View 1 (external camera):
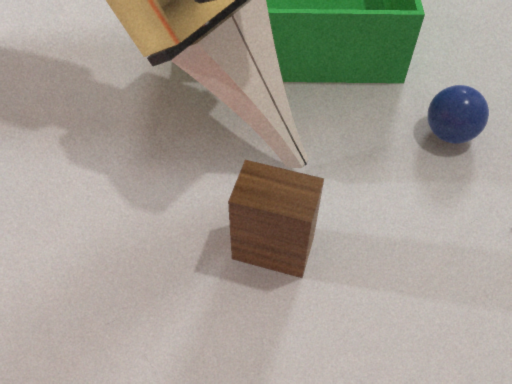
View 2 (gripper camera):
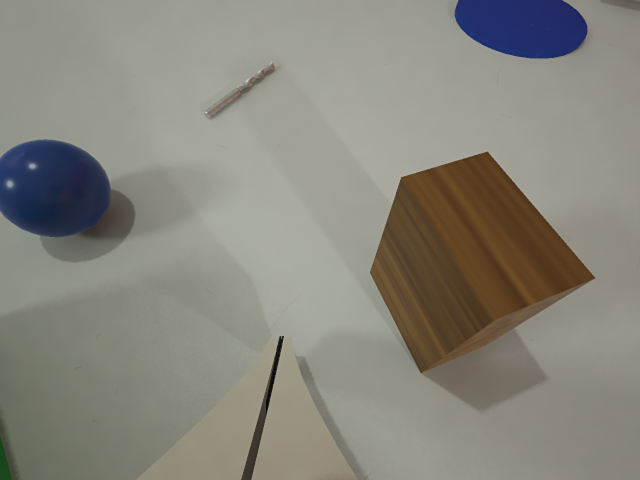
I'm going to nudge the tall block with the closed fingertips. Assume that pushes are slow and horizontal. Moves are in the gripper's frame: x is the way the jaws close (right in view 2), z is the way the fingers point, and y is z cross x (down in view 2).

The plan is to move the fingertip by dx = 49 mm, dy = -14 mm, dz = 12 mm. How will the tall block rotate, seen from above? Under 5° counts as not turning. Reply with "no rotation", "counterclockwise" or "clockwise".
no rotation

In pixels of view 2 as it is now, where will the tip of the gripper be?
[412, 305]

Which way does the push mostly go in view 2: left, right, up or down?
right

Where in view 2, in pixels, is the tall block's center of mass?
[450, 274]

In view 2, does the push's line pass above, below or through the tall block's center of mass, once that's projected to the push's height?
Through it
